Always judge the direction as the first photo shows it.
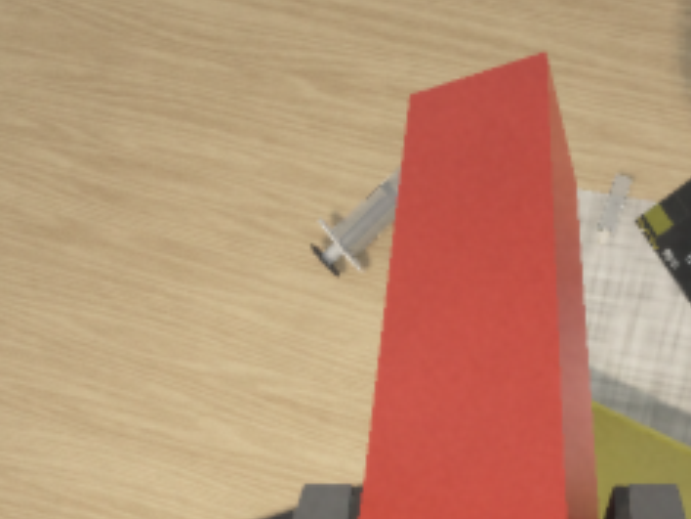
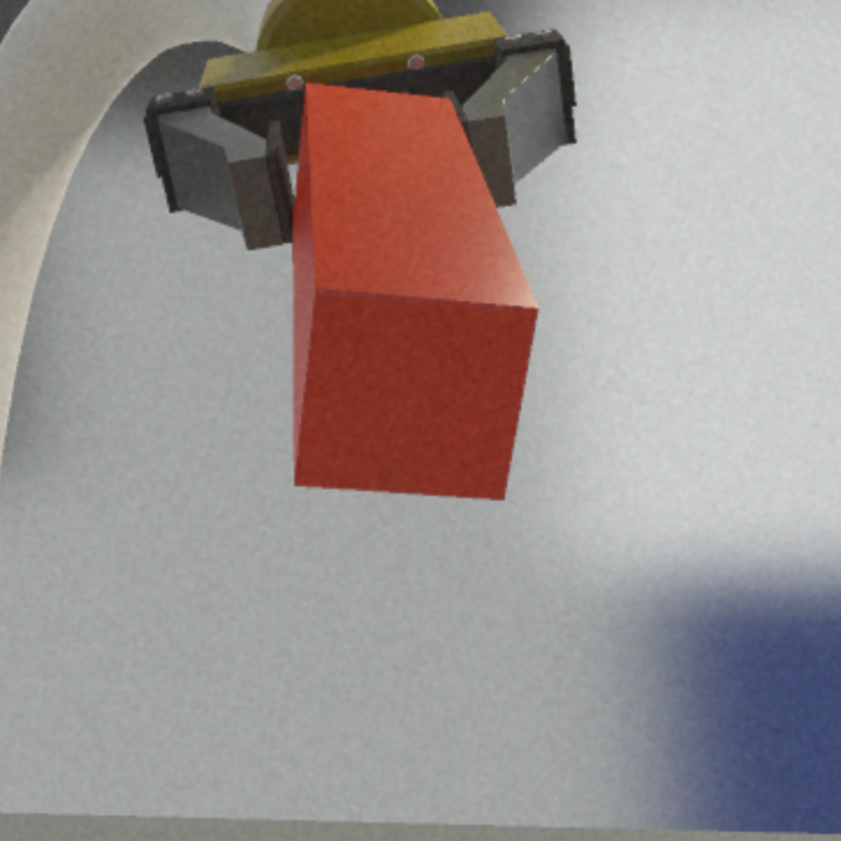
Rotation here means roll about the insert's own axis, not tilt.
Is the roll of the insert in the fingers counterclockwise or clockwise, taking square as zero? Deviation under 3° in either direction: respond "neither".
counterclockwise
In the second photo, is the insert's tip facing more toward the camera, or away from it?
toward
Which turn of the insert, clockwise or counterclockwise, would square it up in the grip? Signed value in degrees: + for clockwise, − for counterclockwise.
+16.3
